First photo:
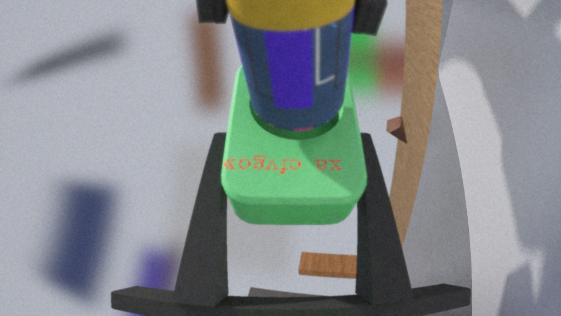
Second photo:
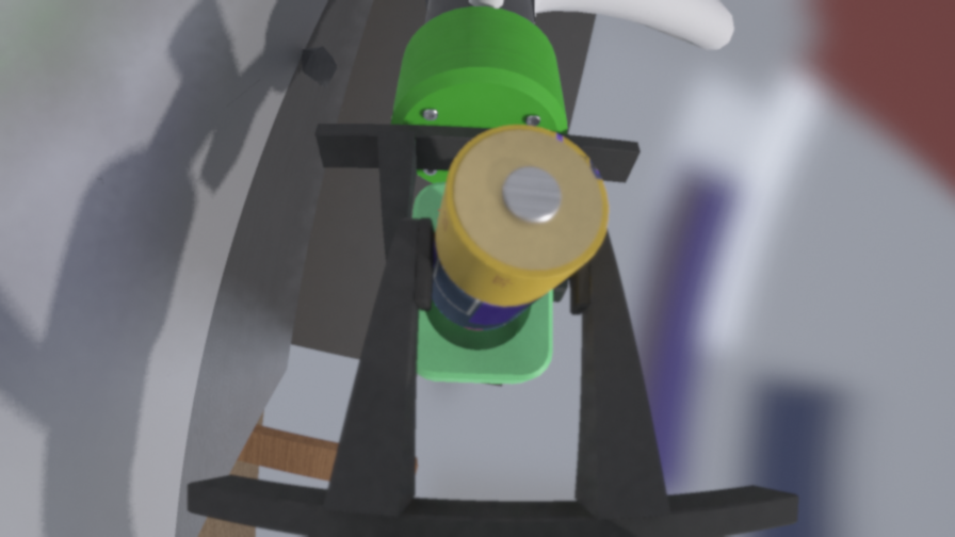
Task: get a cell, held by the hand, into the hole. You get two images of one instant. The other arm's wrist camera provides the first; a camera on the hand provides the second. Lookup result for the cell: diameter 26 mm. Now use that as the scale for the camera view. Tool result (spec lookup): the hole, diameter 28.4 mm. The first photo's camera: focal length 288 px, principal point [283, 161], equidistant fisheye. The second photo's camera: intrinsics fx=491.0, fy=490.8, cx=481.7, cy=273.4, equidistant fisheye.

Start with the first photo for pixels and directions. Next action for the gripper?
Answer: Swing the cell's rear end 5 degrees right, pivoting on its tip. Move the cell 0.0029 m to the far side. Then push it straight in.
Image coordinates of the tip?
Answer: [297, 94]
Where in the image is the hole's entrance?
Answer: [296, 101]
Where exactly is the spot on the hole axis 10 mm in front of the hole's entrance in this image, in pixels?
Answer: [297, 76]
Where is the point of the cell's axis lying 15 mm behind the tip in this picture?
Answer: [294, 51]
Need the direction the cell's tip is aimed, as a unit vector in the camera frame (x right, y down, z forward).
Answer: [0.08, 0.50, 0.86]
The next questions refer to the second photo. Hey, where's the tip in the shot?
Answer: [479, 278]
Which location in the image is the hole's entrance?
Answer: [477, 295]
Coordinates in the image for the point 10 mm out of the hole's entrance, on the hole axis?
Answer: [480, 286]
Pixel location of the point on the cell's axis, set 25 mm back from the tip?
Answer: [499, 247]
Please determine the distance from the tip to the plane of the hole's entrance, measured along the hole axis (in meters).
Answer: 0.0061
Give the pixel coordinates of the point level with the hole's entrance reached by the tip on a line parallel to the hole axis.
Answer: [478, 284]
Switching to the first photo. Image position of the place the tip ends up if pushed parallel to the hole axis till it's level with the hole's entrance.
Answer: [296, 108]
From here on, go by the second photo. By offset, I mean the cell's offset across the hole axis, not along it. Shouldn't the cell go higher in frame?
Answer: No
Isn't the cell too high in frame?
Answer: Yes
